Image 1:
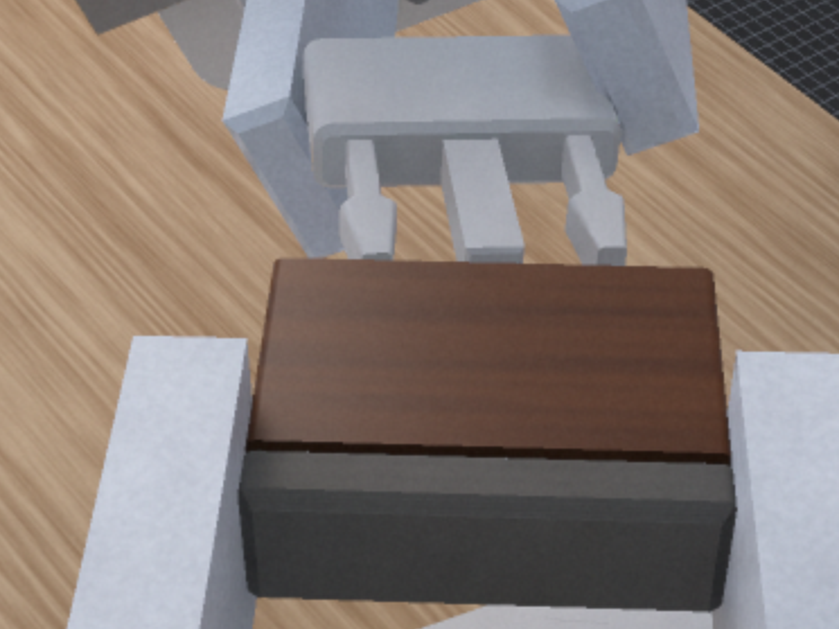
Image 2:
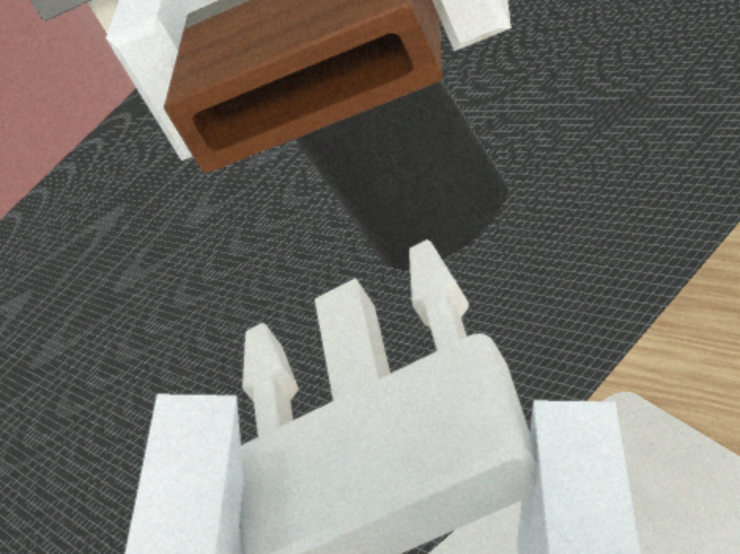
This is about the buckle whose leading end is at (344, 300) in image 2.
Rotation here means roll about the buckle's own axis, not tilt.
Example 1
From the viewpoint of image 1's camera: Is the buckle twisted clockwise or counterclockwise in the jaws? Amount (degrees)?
clockwise, 27°
